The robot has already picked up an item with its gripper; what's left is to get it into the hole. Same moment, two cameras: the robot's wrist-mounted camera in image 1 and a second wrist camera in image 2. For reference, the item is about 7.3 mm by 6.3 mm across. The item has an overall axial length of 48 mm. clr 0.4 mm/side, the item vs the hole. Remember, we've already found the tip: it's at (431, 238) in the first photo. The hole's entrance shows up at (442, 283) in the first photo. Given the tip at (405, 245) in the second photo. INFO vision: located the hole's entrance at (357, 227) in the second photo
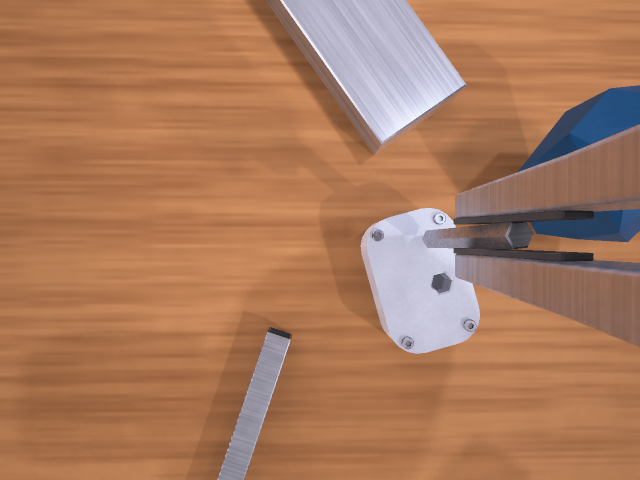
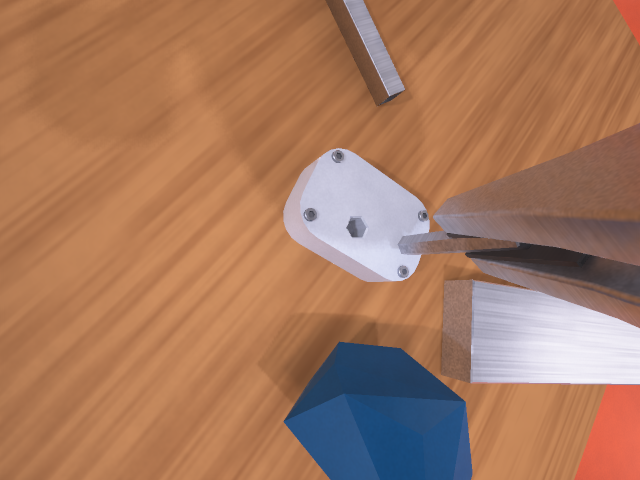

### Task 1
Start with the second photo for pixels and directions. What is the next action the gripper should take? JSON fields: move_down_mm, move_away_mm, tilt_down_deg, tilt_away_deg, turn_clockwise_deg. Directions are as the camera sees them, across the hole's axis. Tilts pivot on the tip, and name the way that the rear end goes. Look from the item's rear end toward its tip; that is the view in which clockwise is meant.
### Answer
{"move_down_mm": -10.1, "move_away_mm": -14.3, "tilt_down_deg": -2, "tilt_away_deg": 5, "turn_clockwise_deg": -9}
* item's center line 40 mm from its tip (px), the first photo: (498, 235)
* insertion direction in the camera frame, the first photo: [-0.02, 0.04, 1.00]
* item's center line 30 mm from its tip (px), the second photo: (467, 240)
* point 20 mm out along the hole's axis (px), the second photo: (391, 217)
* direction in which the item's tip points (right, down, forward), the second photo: [-0.35, 0.07, 0.94]
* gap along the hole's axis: 5.7 mm
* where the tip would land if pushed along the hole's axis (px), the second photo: (395, 247)
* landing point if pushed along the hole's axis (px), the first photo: (426, 239)
